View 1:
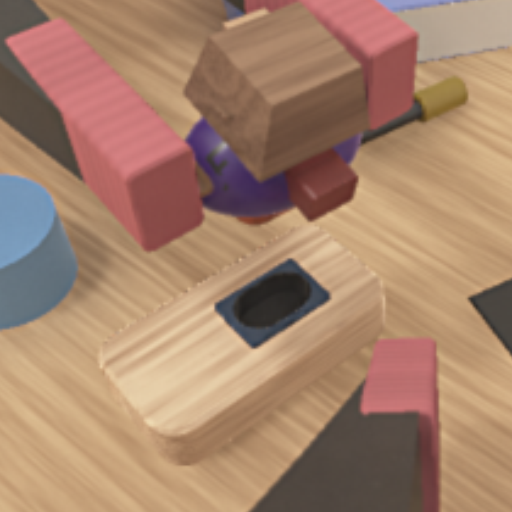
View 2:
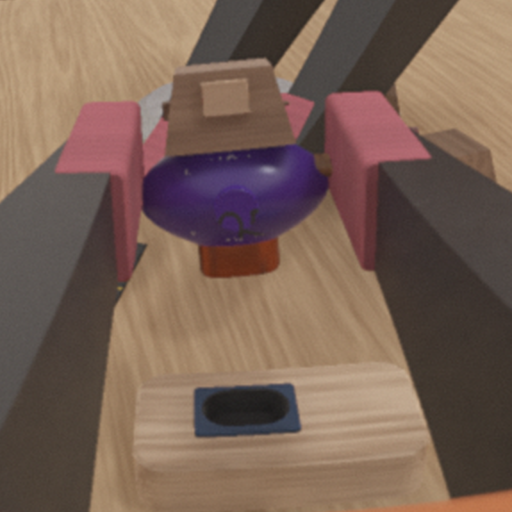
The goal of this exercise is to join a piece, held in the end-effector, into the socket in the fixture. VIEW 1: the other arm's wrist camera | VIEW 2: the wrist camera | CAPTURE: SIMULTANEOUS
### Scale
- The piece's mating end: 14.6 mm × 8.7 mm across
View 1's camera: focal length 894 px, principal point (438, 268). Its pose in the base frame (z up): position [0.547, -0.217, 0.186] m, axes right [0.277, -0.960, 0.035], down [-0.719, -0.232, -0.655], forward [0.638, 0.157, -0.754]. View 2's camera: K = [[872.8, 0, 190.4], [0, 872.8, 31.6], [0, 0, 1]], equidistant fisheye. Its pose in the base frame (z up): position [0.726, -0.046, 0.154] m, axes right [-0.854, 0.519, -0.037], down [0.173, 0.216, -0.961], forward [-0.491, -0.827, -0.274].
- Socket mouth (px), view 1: (272, 299)

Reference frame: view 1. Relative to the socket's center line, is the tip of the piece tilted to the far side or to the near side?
Far side

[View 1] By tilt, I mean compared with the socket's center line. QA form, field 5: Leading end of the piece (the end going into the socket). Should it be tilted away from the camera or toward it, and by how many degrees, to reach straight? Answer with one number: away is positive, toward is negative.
-10.2°

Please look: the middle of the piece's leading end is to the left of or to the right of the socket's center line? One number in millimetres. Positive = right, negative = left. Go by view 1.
1.8

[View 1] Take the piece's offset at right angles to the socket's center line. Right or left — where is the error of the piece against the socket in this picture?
Right
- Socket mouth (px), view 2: (245, 406)
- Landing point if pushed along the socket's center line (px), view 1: (282, 305)
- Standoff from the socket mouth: 30.5 mm
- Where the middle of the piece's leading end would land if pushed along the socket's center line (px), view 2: (242, 398)
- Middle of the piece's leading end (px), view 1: (266, 200)
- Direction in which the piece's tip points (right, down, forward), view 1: [-0.24, 0.53, 0.81]
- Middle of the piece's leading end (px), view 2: (240, 269)
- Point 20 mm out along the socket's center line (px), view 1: (261, 233)
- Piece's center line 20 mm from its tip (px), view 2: (230, 162)
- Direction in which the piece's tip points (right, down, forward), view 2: [0.10, 0.99, 0.04]

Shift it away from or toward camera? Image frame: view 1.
Away

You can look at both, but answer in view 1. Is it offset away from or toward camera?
Toward
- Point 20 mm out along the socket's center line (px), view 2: (245, 325)

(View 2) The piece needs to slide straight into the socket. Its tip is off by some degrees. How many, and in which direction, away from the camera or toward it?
13.3 degrees, toward the camera.
